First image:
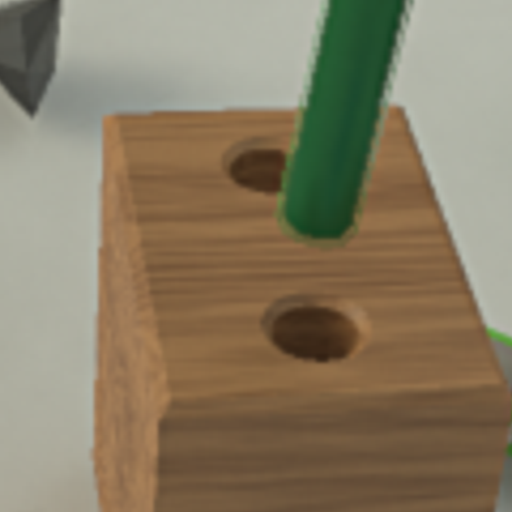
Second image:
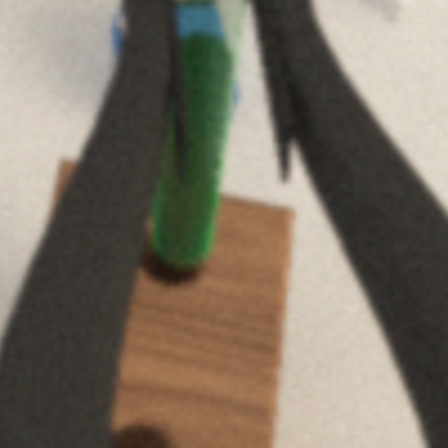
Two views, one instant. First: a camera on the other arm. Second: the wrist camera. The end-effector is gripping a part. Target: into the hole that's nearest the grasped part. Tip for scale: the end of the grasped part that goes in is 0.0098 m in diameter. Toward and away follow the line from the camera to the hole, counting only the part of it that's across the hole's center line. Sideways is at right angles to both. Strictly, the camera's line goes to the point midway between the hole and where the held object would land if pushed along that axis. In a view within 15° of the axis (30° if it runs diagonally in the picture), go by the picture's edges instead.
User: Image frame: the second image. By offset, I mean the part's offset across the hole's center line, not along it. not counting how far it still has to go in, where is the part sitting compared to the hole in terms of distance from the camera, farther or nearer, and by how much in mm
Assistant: nearer, 3.5 mm
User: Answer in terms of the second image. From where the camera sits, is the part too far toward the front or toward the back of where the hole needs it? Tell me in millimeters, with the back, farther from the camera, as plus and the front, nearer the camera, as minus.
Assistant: -3.5 mm
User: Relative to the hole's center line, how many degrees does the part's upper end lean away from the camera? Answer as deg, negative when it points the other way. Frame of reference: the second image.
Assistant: -3
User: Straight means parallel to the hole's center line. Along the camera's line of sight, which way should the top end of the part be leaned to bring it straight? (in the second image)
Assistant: Away from the camera
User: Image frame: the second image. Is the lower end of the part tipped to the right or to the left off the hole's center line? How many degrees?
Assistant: Right, 6°
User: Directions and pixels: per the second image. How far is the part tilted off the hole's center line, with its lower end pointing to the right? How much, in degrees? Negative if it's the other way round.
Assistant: 6
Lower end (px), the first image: (315, 227)
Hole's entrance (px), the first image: (316, 326)
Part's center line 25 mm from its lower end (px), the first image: (357, 42)
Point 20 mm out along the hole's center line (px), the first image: (330, 189)
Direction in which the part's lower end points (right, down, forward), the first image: [-0.18, 0.83, 0.52]
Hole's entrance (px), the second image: (170, 252)
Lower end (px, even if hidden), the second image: (182, 240)
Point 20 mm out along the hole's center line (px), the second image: (191, 195)
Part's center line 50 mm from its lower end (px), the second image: (199, 76)
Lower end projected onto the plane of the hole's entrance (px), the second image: (169, 272)
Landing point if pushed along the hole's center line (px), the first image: (307, 307)
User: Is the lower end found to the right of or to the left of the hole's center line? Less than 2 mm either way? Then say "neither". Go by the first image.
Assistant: neither
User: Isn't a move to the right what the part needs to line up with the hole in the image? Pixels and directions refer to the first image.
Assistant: Yes
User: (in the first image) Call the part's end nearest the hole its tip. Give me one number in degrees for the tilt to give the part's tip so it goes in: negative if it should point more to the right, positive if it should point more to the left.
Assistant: -6°
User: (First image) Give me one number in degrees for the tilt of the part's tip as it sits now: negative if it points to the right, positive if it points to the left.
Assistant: +6°
